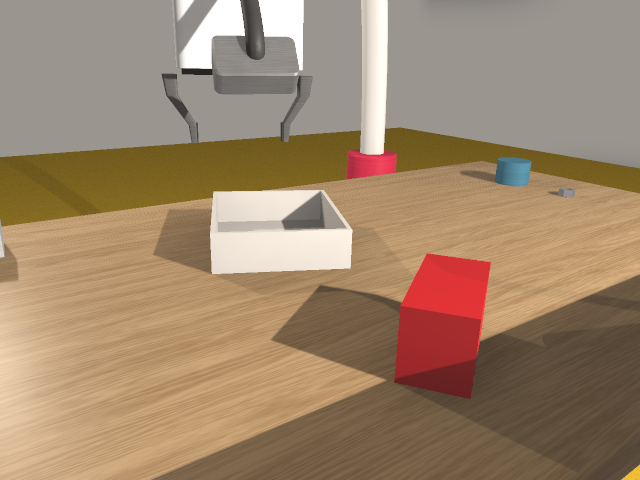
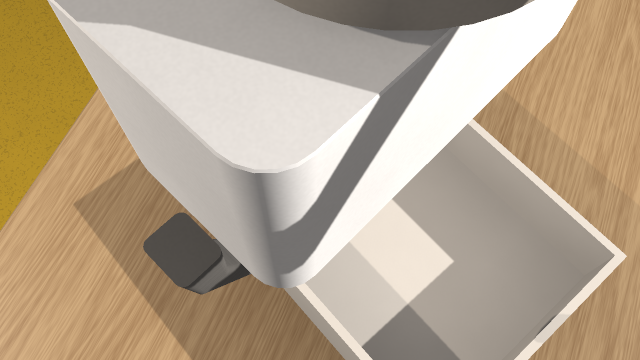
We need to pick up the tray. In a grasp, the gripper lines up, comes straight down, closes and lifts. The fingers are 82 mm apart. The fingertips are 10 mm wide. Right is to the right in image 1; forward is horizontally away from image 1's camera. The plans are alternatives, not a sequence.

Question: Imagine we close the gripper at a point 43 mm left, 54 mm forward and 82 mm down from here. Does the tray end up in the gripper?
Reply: No

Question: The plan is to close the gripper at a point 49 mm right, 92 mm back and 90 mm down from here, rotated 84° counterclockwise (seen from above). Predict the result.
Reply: It's held firmly, and lifts cleanly.

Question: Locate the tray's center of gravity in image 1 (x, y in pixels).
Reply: (275, 232)

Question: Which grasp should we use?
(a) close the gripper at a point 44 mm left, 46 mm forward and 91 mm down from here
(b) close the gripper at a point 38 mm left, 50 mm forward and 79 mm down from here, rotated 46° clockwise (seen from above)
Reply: (b)

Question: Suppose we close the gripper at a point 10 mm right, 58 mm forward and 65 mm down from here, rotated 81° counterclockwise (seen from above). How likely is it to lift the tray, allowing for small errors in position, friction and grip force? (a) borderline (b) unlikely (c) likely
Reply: a

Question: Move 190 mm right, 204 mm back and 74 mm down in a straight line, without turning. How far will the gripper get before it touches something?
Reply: About 278 mm

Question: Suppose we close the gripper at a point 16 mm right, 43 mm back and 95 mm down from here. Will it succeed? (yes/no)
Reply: yes

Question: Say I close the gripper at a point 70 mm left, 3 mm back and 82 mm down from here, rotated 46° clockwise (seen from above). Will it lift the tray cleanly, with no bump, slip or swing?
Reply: No.

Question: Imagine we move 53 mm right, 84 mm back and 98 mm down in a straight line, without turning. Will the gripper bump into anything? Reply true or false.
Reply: true

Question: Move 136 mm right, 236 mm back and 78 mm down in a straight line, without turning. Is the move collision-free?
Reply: No.
